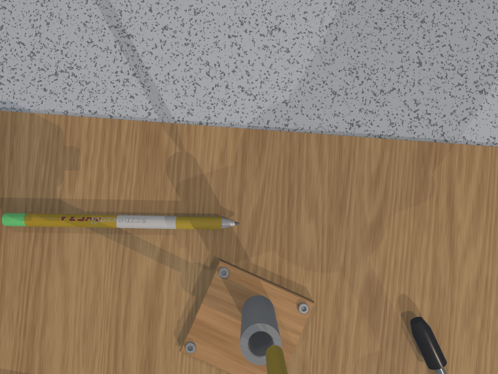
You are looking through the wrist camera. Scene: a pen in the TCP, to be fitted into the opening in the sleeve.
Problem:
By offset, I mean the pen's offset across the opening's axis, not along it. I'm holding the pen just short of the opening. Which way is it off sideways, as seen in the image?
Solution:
Right.
